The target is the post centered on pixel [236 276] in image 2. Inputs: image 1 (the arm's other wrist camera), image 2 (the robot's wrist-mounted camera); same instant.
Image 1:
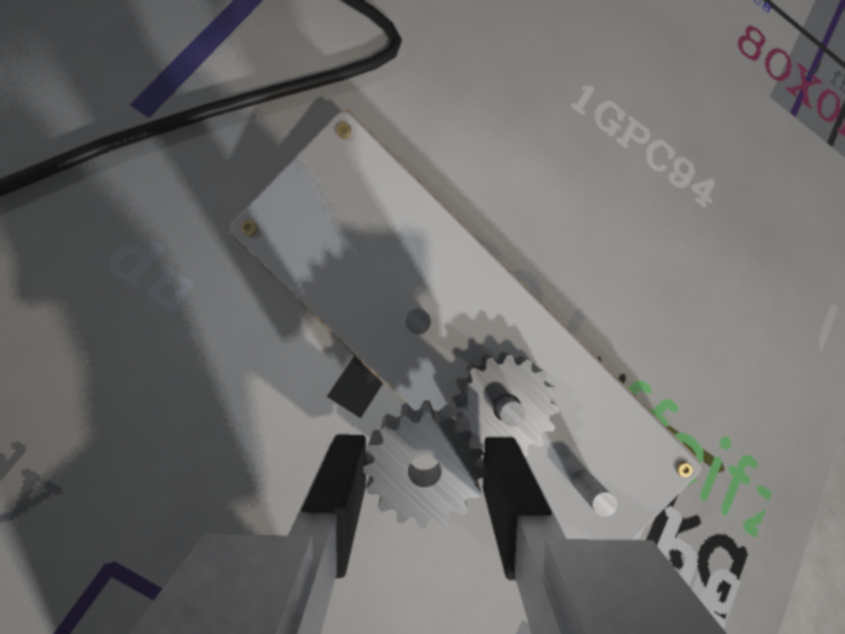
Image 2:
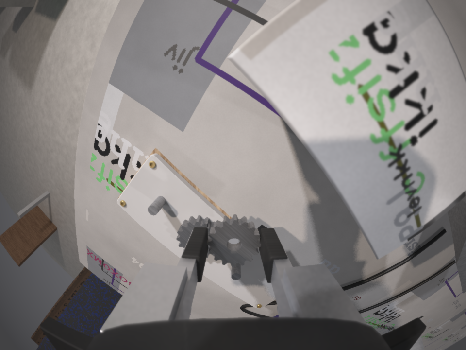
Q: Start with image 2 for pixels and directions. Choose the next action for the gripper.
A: Swing the grasped item's back end 7° away from the viewer, pivoting on its leading end. Shift the grasped item 1.6 mm to the right and 37.2 mm away from the viewer. Then slide it straight on.
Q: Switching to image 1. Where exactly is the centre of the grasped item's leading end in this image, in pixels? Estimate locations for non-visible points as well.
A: [424, 455]
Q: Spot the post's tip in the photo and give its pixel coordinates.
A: [418, 321]
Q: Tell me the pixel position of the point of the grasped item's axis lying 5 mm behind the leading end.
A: [424, 463]
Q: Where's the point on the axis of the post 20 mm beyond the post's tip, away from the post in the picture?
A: [419, 326]
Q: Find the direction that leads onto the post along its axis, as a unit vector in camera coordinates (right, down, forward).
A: [-0.02, -0.04, 1.00]
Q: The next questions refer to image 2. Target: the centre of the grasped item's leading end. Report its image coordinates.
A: [234, 237]
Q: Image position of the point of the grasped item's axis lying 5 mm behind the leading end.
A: [234, 241]
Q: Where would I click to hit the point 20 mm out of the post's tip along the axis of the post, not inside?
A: [236, 296]
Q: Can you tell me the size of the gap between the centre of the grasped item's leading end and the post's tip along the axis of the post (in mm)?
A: 3.0
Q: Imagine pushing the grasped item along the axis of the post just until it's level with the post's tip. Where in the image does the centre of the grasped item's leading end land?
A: [234, 235]
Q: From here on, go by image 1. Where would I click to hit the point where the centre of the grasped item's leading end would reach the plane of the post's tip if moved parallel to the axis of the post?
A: [424, 451]
